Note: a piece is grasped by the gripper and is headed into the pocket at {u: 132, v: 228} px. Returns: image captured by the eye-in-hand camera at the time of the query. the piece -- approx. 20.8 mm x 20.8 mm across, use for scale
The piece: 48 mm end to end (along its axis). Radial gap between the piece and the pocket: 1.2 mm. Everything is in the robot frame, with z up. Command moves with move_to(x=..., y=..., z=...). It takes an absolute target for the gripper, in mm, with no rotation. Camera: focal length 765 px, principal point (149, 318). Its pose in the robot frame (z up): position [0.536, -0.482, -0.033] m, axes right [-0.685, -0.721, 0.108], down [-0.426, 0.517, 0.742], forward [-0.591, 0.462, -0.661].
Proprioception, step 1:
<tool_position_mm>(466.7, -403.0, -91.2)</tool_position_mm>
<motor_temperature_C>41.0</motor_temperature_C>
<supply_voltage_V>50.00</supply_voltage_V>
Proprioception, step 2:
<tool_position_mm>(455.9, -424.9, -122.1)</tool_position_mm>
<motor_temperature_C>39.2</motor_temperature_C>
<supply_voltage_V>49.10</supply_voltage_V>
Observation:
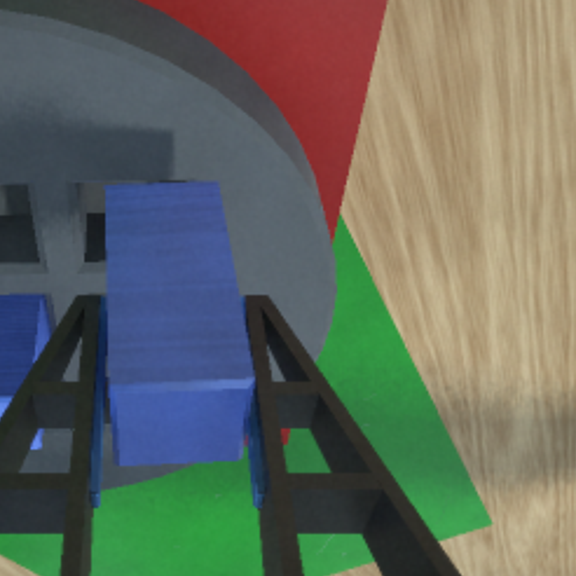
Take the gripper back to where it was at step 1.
move_to(x=466.7, y=-403.0, z=-91.2)

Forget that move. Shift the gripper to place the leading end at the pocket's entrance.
move_to(x=448.4, y=-411.9, z=-137.3)
